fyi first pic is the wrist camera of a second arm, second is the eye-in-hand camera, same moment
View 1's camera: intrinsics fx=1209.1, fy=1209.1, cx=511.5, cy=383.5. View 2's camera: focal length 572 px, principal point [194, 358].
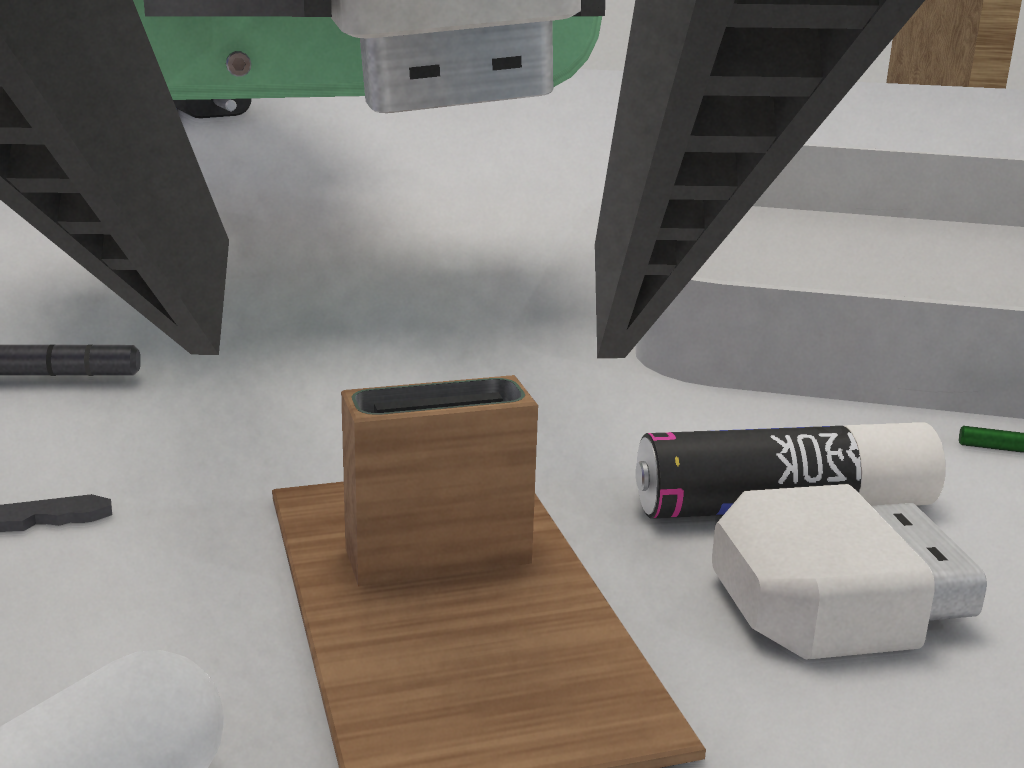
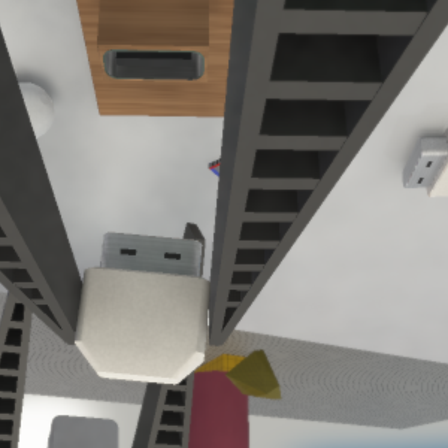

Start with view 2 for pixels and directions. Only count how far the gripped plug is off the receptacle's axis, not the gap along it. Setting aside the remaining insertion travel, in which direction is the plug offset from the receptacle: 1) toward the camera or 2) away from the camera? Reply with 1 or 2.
2
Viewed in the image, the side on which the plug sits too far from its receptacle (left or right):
Right
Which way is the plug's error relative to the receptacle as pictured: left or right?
Right
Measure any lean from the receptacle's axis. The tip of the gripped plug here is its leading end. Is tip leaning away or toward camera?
toward
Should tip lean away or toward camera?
away
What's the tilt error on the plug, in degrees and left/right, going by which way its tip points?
5° right
